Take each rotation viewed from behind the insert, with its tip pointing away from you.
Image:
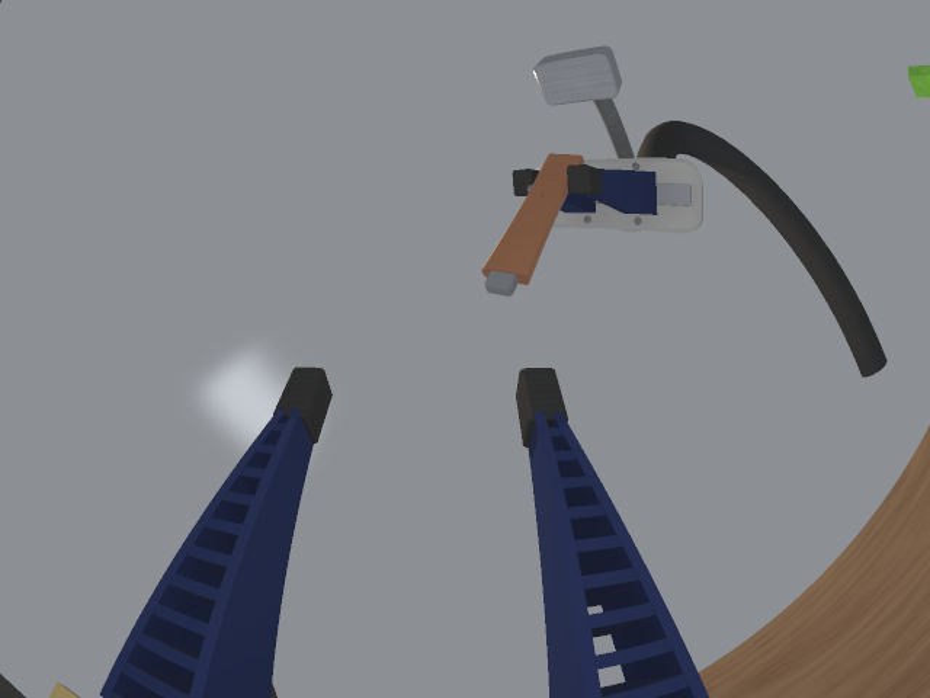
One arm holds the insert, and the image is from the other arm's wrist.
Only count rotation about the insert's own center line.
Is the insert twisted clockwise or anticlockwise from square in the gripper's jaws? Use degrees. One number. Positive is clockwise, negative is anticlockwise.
-9
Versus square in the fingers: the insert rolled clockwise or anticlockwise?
Anticlockwise
